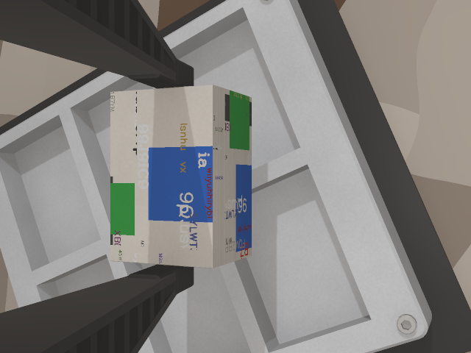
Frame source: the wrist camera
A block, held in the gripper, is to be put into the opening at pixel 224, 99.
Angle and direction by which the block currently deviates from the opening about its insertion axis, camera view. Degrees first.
23° clockwise
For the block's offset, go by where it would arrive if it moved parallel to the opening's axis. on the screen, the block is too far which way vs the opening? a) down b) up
a
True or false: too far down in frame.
True
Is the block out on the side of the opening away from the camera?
No
